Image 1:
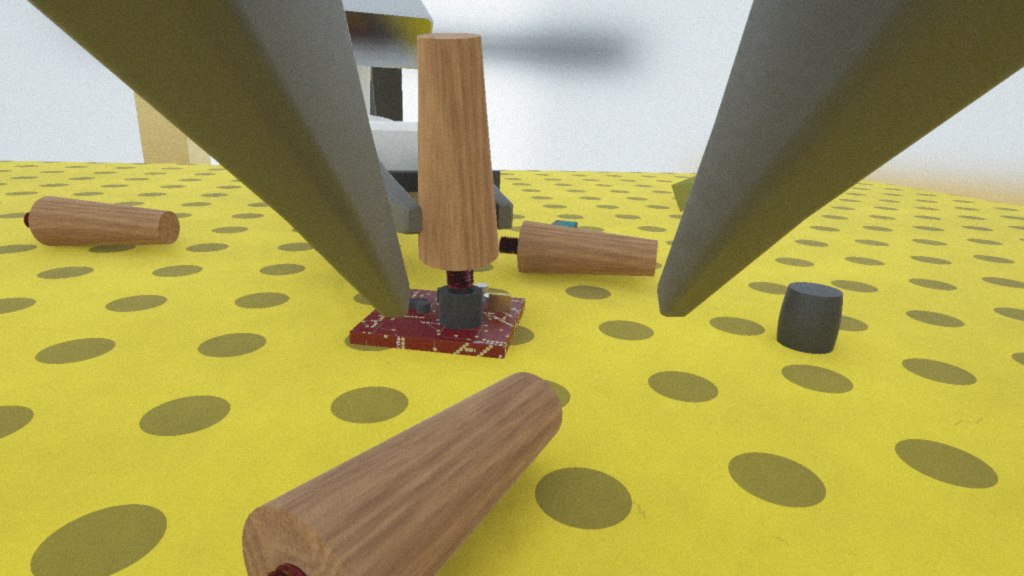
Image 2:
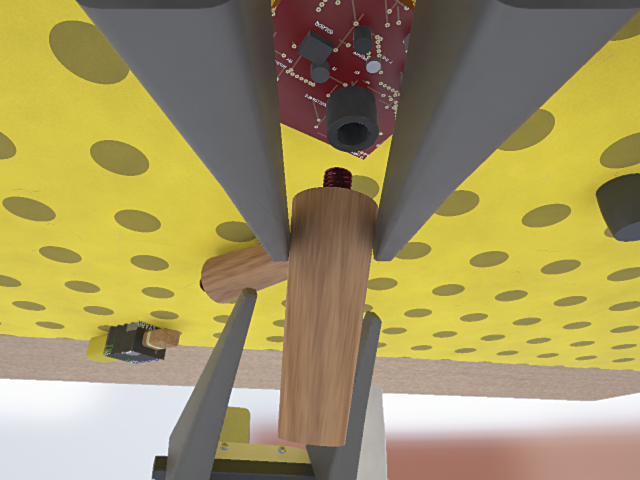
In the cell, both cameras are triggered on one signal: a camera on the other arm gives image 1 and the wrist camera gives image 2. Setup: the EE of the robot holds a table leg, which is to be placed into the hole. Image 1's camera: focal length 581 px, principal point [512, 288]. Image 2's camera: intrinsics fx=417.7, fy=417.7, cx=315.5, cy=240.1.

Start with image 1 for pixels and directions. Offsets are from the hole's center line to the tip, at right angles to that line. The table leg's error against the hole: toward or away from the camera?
Toward
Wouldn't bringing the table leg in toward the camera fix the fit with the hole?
No
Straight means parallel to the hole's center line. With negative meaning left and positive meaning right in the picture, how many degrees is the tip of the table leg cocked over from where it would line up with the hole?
3°
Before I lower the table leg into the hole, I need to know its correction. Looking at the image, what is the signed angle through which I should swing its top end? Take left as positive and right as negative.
-3°
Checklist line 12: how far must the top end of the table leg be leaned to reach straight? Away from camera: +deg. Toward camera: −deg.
11°
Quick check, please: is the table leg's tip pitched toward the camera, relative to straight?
No
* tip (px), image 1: [460, 283]
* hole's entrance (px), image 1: [460, 289]
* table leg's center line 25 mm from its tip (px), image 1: [457, 219]
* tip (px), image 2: [338, 173]
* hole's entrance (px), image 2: [352, 135]
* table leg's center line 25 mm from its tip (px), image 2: [331, 242]
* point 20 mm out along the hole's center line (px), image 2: [355, 185]
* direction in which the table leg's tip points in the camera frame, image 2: [0.11, -0.94, 0.33]
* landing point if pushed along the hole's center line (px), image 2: [337, 159]
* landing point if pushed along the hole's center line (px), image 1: [460, 299]
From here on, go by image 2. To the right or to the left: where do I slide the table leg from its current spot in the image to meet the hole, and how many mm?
To the right, 5.3 mm
